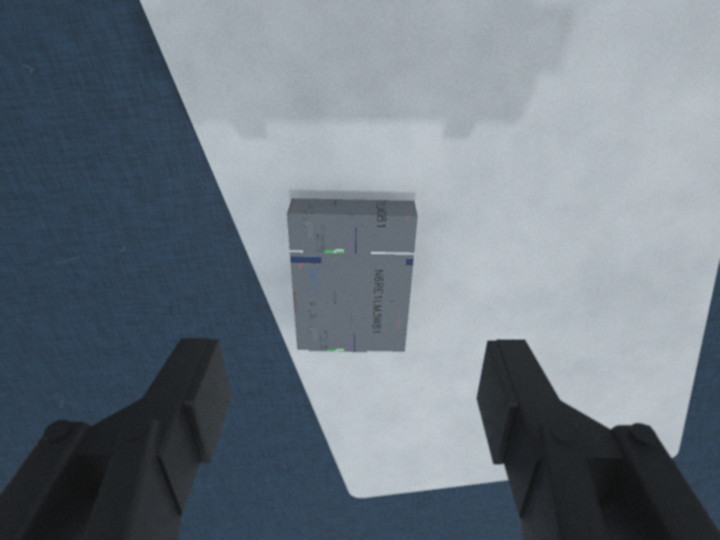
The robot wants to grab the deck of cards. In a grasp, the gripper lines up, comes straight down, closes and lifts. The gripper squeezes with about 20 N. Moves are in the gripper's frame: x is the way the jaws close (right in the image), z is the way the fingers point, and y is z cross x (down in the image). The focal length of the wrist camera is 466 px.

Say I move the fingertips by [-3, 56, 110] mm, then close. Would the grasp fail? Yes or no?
No

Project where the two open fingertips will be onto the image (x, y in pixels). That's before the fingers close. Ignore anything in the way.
[291, 294] and [417, 294]

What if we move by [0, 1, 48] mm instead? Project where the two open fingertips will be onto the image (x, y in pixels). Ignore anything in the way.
[261, 269] and [451, 269]

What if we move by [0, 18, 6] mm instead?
[241, 400] and [468, 401]

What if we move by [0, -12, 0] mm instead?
[218, 333] and [487, 334]

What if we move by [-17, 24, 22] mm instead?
[203, 373] and [404, 373]

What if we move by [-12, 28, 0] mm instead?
[202, 438] and [427, 439]

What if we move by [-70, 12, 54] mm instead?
[82, 285] and [258, 285]

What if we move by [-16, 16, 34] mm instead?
[211, 331] and [406, 331]

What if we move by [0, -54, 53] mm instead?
[242, 104] and [468, 103]
